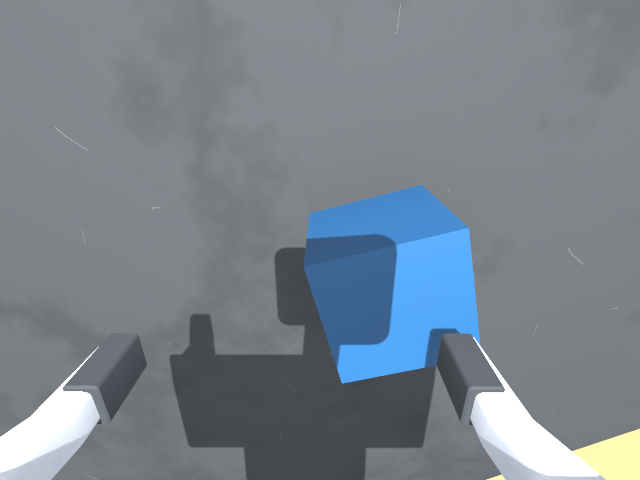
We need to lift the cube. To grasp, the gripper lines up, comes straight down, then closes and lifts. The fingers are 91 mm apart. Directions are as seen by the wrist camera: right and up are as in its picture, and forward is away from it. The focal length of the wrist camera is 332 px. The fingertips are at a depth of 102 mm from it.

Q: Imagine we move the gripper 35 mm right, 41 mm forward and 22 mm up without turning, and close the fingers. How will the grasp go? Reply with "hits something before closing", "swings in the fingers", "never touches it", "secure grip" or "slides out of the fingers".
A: secure grip

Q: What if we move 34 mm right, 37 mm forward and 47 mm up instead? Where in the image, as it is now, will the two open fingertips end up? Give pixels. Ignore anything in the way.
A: (270, 208) and (487, 208)

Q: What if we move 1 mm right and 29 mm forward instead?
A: (186, 325) and (415, 325)

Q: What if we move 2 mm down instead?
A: (143, 355) and (438, 355)

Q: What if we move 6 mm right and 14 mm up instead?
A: (162, 305) and (457, 304)
